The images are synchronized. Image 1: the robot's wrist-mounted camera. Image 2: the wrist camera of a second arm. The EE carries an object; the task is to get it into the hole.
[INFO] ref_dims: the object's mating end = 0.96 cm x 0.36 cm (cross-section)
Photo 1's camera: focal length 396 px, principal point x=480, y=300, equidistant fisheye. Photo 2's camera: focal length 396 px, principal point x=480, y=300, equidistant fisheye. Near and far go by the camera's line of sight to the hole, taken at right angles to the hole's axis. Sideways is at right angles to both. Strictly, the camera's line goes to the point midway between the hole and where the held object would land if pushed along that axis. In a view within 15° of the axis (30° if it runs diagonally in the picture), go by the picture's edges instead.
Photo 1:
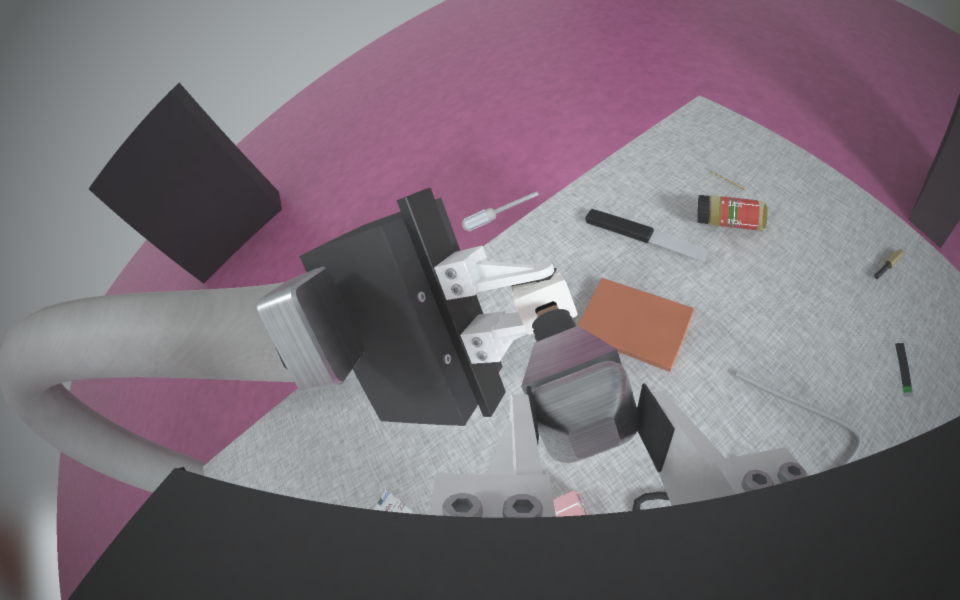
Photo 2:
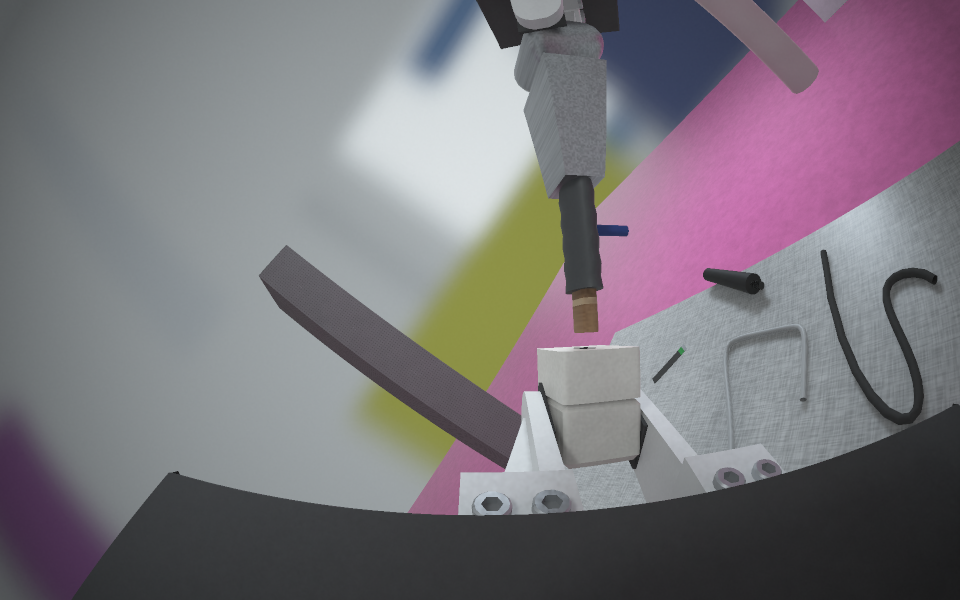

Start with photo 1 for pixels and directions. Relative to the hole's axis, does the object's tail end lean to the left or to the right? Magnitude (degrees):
0°

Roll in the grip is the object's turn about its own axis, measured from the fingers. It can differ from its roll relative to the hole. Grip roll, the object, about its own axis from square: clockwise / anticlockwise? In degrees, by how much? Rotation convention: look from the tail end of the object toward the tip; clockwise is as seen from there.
anticlockwise, 24°

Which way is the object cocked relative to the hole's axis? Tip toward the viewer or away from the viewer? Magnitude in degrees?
0°

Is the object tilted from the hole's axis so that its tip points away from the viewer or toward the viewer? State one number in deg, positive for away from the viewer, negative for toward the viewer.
0

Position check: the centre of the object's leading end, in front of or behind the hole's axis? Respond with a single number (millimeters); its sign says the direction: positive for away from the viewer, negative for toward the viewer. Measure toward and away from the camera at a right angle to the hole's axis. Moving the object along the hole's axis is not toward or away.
0.6
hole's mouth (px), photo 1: x=546, y=308
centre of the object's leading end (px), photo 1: x=547, y=311
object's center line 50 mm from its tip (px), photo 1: x=569, y=368
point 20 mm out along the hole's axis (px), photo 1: x=553, y=325
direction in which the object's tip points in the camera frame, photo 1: [0.03, -0.31, 0.95]
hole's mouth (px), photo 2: x=584, y=347
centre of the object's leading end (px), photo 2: x=585, y=332
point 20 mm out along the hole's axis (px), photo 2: x=579, y=259
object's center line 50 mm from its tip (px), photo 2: x=567, y=129
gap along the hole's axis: 3.4 mm
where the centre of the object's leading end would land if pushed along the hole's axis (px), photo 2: x=586, y=347
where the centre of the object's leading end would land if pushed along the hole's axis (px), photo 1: x=546, y=309

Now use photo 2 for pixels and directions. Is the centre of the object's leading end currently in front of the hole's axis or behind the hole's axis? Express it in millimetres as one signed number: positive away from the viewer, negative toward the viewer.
0.2

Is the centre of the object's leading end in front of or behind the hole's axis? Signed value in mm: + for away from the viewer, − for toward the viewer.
0.2
